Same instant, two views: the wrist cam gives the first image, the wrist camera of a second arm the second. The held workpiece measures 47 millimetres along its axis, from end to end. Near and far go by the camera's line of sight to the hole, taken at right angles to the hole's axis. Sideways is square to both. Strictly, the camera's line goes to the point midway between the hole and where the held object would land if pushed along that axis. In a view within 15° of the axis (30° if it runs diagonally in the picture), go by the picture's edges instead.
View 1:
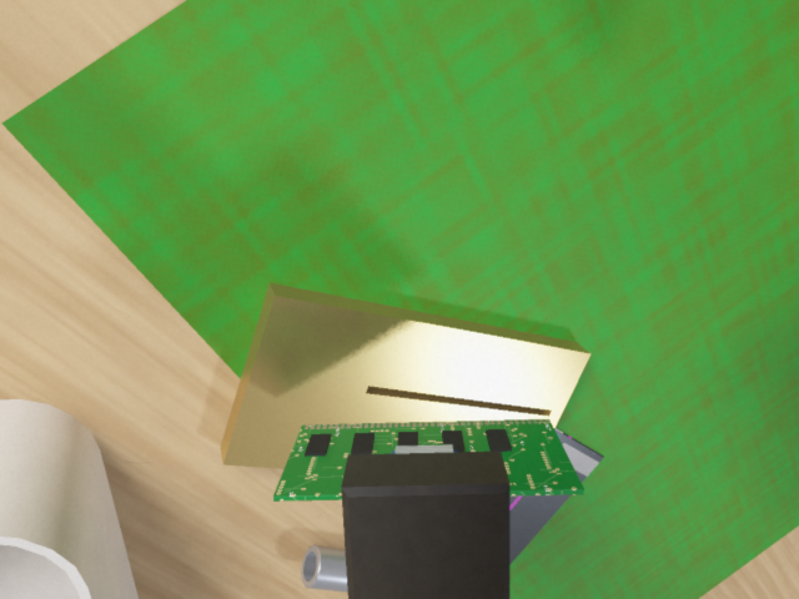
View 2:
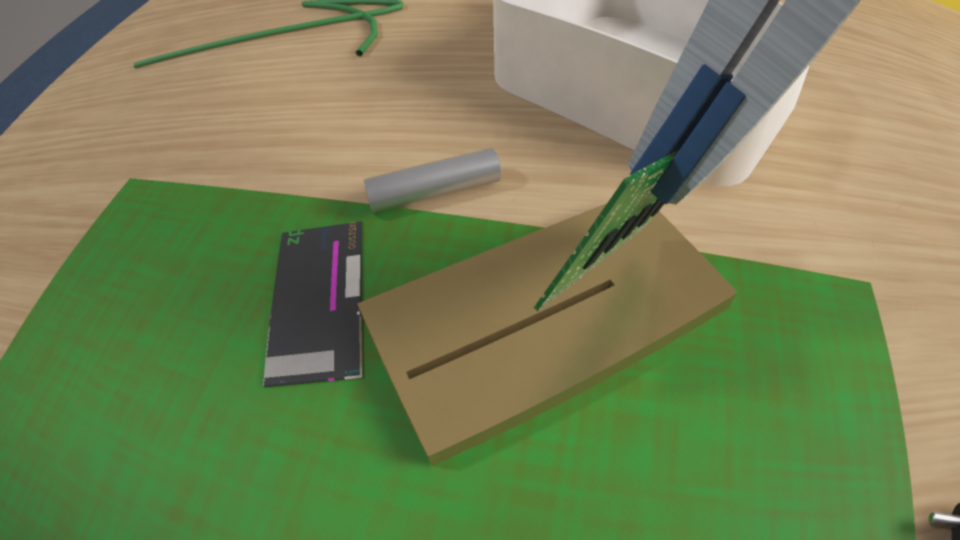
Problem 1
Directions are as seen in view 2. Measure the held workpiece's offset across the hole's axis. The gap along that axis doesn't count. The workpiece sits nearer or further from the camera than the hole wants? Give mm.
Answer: Further, 15.8 mm.

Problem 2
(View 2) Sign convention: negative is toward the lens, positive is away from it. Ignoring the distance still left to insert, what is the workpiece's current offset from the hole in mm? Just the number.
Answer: 15.8

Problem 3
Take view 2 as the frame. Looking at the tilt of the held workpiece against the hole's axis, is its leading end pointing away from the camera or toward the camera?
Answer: Toward

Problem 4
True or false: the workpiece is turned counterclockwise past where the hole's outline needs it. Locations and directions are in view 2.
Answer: True

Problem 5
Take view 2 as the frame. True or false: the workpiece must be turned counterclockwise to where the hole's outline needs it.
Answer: False

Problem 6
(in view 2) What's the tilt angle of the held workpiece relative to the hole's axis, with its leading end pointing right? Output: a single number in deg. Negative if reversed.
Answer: -22

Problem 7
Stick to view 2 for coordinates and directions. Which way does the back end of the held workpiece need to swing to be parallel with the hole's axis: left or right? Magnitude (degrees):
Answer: Left, 22°
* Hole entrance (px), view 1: (465, 402)
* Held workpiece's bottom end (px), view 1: (425, 423)
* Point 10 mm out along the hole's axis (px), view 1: (476, 417)
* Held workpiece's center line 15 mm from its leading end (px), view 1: (425, 443)
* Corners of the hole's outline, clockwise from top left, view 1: (369, 385), (551, 409), (548, 416), (366, 393)
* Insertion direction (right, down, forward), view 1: [-0.33, -0.42, 0.84]
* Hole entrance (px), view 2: (517, 326)
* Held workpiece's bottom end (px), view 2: (600, 259)
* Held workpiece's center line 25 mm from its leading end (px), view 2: (641, 205)
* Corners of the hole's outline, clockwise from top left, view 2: (406, 371), (609, 279), (614, 285), (410, 379)
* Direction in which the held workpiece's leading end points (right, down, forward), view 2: [-0.37, 0.66, 0.65]
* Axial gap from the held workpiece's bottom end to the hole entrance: 24.1 mm
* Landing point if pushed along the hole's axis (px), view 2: (591, 301)
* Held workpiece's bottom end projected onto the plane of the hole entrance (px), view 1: (401, 385)

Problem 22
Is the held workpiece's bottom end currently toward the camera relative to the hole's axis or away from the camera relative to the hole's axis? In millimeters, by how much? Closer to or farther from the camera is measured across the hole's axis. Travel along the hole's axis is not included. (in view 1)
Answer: Toward, 25.0 mm

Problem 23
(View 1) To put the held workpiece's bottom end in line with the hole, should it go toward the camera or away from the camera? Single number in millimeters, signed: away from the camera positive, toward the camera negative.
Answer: 25.0
